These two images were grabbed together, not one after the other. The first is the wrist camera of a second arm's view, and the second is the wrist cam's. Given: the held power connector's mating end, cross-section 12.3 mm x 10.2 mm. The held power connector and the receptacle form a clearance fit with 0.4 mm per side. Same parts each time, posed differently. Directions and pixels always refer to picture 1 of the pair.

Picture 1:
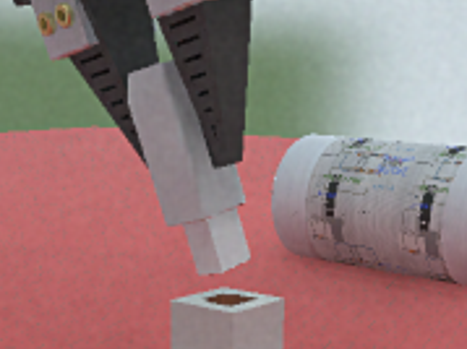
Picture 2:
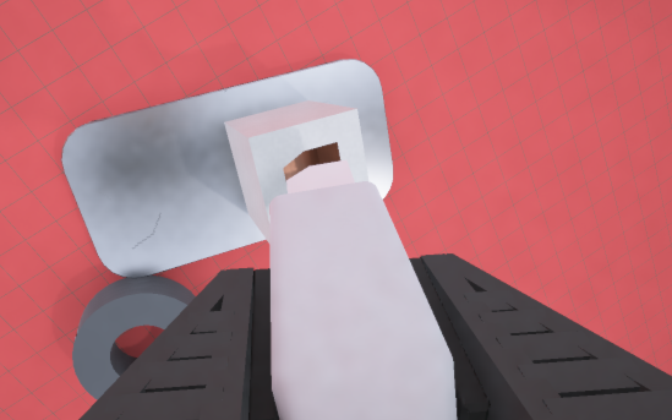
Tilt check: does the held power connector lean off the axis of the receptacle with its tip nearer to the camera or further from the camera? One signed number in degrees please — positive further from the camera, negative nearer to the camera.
-1

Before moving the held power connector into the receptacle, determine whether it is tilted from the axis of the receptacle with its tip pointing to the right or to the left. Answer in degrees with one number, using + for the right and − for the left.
18

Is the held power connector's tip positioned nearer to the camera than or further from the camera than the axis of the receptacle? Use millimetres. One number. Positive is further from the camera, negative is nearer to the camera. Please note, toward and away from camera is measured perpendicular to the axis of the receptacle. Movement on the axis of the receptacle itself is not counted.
1.1

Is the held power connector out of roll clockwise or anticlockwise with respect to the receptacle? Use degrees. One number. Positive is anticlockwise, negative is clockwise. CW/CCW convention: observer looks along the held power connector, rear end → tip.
-2

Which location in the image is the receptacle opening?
(228, 299)

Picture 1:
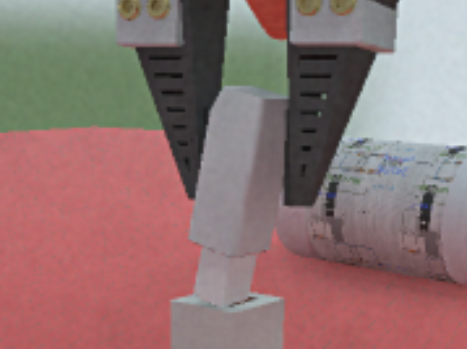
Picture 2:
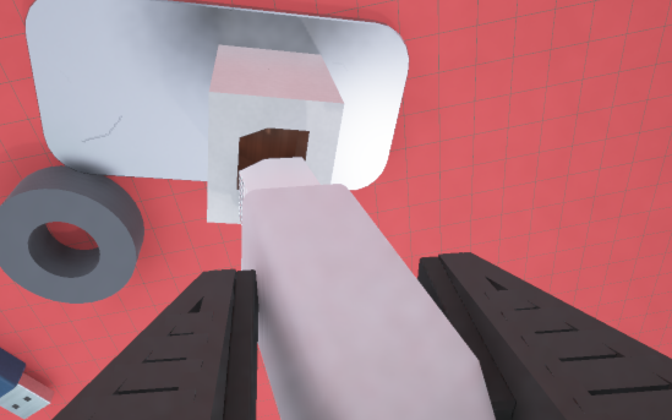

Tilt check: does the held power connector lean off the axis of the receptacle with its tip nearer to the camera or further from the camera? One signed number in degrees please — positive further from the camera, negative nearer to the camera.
7

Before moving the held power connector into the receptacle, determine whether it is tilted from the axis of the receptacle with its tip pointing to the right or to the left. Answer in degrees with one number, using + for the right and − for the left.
-9

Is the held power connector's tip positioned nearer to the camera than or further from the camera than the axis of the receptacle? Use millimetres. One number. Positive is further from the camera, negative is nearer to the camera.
-3.2

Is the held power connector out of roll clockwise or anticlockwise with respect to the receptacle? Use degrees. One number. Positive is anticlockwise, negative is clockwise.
2

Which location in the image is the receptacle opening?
(228, 299)

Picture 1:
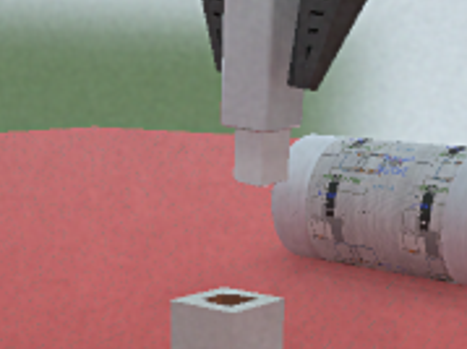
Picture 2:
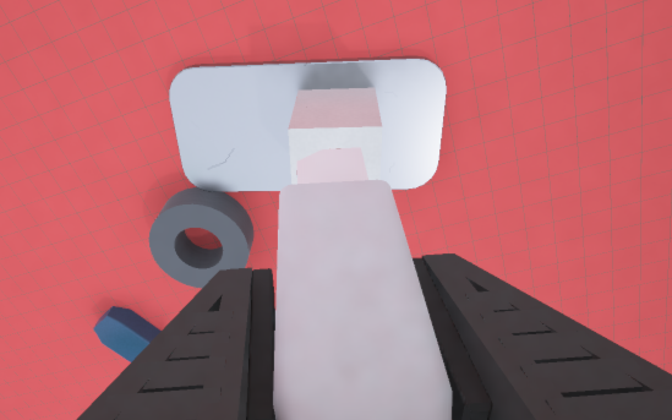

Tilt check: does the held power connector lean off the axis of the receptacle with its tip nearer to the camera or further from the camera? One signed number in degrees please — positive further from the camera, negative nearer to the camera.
7

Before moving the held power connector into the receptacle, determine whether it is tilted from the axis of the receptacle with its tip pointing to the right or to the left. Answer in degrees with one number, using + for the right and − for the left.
-1

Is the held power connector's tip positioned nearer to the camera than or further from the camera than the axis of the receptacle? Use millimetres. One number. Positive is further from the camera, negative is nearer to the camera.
10.7

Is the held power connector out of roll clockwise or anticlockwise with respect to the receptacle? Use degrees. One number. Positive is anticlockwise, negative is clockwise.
0

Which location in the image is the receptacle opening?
(228, 299)

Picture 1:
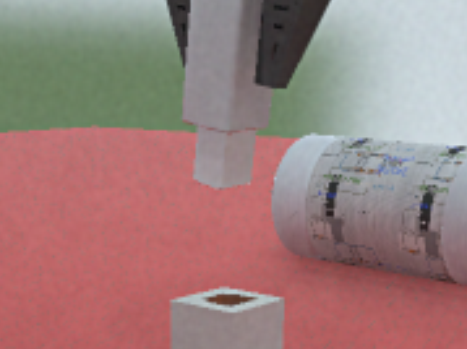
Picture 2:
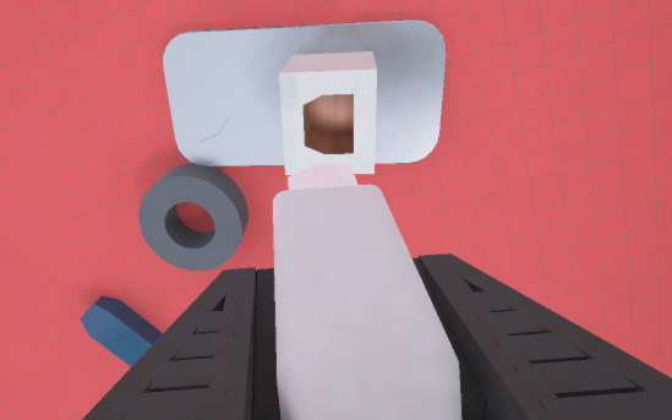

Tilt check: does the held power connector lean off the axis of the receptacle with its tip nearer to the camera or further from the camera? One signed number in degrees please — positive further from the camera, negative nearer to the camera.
9

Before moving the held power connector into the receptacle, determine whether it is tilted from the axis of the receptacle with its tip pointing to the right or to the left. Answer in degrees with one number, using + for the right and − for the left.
-4

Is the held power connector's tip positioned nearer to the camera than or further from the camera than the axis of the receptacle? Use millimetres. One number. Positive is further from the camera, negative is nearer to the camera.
-3.5

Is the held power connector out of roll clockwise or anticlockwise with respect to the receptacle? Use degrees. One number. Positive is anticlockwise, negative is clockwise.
0

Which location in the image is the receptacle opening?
(228, 299)

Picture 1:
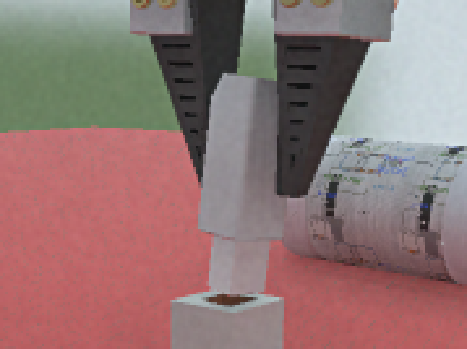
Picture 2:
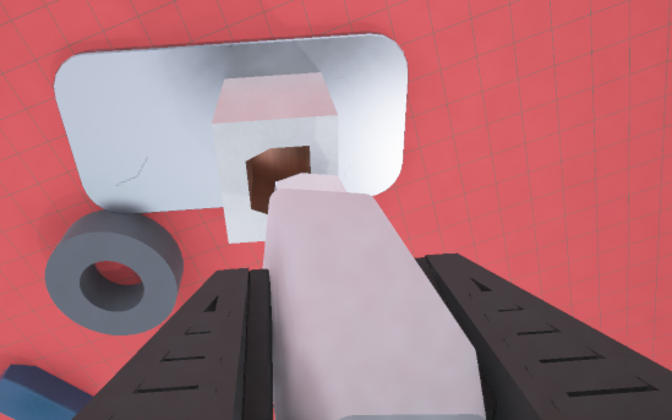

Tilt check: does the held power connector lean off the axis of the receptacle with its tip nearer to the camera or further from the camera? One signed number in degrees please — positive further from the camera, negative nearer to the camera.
0

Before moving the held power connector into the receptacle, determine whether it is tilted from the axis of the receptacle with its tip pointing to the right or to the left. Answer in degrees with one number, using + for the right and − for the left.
-5

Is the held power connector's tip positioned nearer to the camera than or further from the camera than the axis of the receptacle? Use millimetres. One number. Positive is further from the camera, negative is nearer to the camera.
-4.6

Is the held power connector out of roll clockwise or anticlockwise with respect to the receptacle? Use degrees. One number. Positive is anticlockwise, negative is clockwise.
-10

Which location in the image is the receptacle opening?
(228, 299)
